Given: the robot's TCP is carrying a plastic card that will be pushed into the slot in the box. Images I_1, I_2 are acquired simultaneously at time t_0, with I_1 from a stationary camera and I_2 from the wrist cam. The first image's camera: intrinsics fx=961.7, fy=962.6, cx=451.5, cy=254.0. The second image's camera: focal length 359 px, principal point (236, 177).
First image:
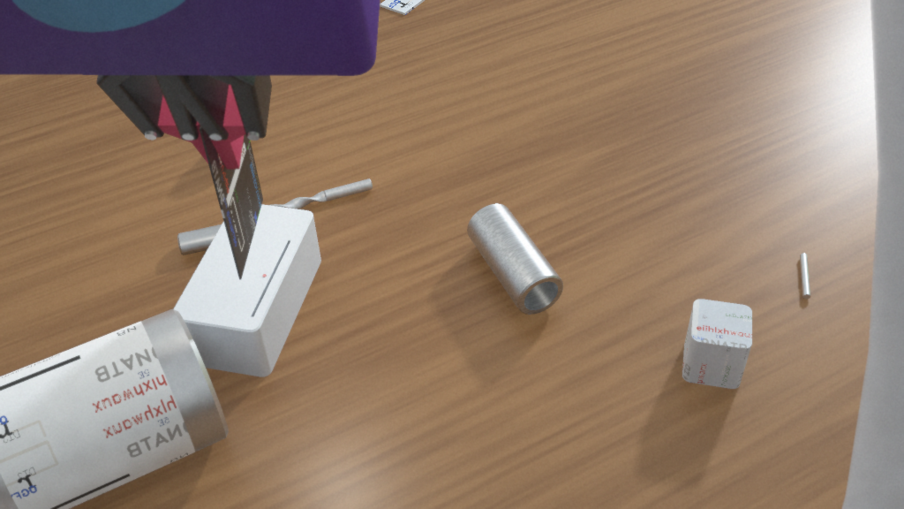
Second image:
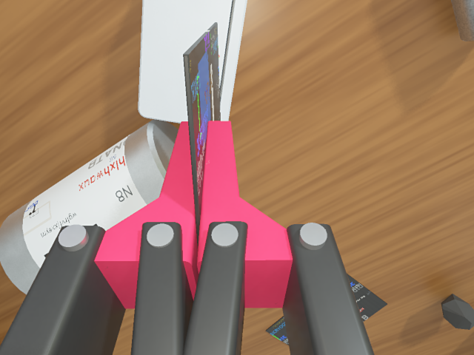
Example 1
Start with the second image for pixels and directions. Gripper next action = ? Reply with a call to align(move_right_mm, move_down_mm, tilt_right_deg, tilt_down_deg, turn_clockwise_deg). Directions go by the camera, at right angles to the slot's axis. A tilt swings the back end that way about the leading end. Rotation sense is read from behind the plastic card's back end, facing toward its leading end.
align(1.5, -9.8, 0, -1, 10)
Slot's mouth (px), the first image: (271, 276)
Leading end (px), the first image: (251, 238)
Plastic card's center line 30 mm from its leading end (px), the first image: (240, 190)
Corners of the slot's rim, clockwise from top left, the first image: (287, 241), (290, 241), (254, 315), (251, 314)
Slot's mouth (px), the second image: (225, 57)
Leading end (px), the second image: (218, 95)
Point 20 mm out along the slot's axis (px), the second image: (223, 63)
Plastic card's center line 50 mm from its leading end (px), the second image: (210, 139)
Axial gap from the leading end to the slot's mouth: 37 mm
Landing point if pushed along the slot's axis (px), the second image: (222, 78)
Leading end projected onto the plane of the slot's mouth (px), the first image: (264, 290)
